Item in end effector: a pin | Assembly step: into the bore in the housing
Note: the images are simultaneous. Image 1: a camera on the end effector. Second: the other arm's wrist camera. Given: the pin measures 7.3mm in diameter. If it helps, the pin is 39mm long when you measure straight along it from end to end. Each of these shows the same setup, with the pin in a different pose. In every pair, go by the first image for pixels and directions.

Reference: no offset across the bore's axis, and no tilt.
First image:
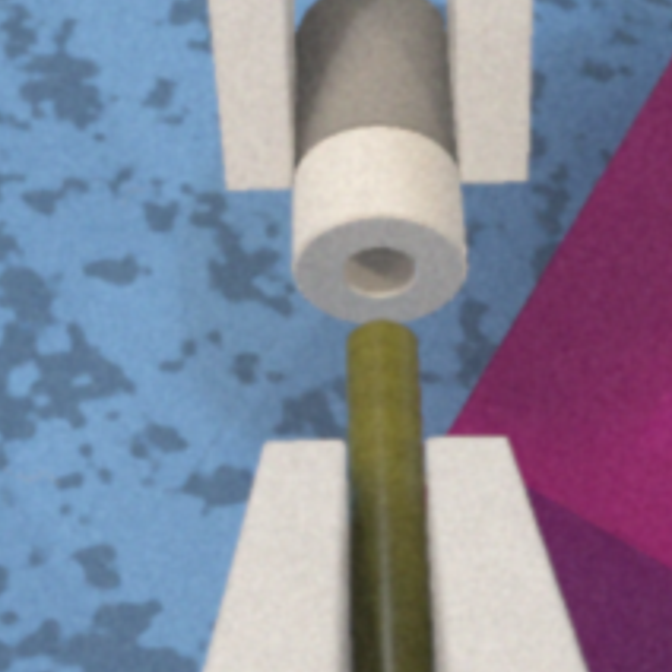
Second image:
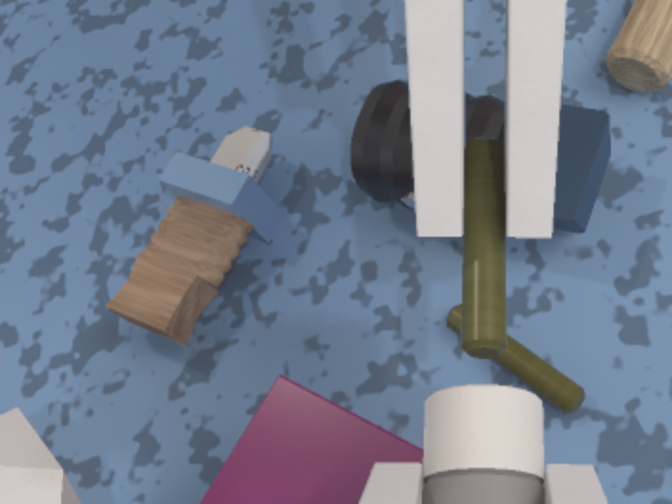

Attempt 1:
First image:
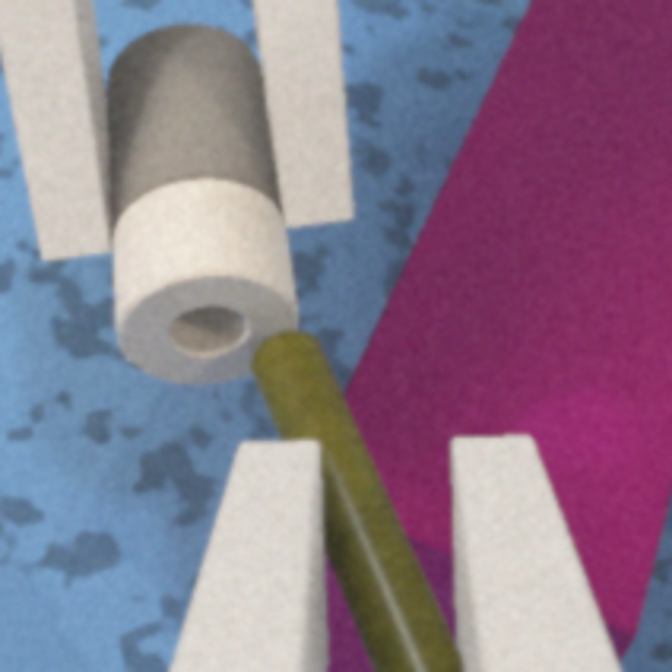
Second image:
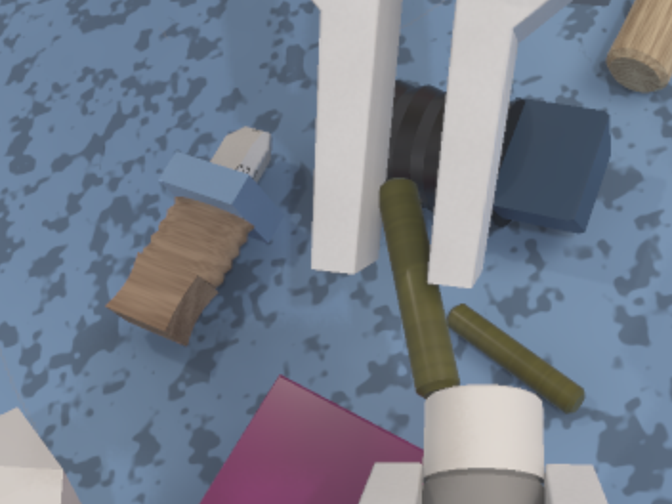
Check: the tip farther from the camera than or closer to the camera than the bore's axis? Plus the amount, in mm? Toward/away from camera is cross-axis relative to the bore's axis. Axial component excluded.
farther, 2 mm
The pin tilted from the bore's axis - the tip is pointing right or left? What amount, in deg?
left, 13°
